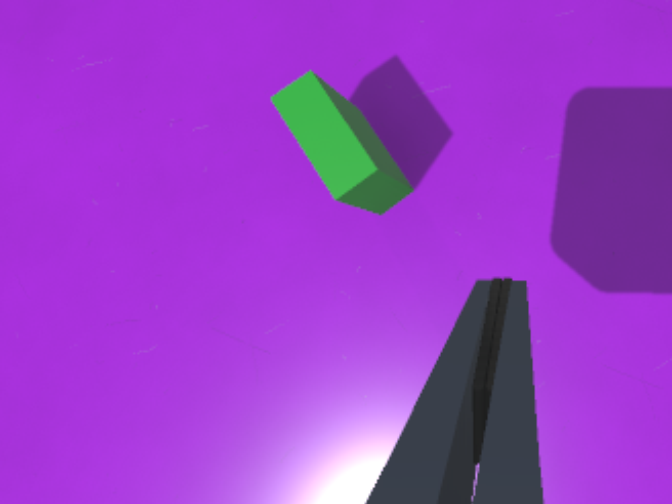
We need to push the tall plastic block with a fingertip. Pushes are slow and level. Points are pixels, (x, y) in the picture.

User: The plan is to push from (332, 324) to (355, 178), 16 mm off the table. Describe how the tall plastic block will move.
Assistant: It slides, and turns counterclockwise by about 20° (seen from above).
